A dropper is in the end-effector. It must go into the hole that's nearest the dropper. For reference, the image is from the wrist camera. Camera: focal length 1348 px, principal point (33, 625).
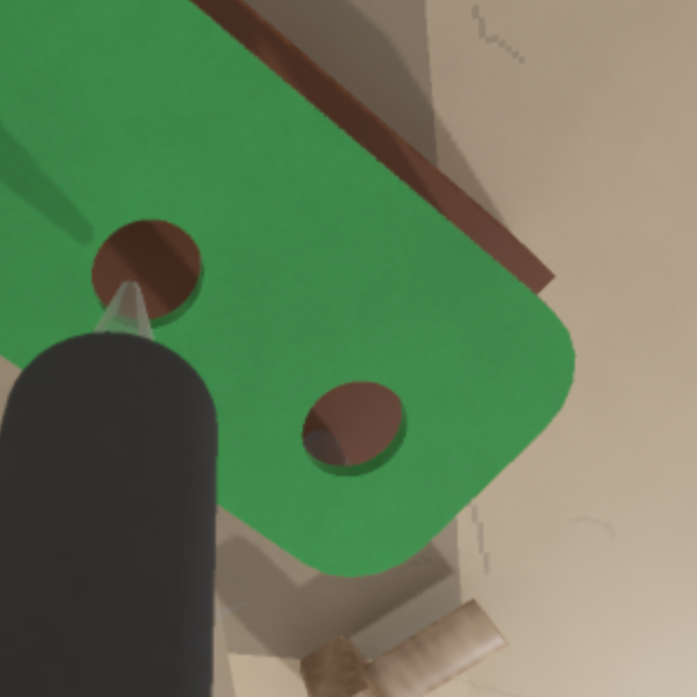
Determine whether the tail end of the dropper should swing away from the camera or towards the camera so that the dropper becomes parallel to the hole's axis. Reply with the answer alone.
towards

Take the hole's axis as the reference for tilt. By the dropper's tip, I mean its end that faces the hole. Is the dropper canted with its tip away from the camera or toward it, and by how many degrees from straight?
Tip toward the camera, 3°

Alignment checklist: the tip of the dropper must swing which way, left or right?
left

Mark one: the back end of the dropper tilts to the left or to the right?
left
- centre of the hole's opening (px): (147, 275)
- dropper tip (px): (129, 290)
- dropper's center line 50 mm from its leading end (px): (85, 606)
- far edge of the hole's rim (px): (160, 327)
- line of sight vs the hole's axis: 20 degrees
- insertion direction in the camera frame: [-0.02, -0.55, 0.83]
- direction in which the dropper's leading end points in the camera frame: [0.12, -0.62, 0.77]
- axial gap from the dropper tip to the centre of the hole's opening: 3 mm
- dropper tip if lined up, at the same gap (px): (150, 285)
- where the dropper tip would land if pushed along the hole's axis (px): (127, 280)
